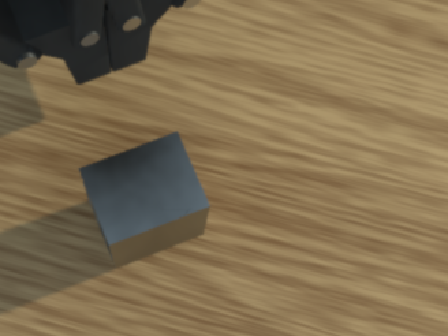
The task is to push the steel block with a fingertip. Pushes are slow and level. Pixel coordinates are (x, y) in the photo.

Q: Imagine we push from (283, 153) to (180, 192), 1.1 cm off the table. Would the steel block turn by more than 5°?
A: No.
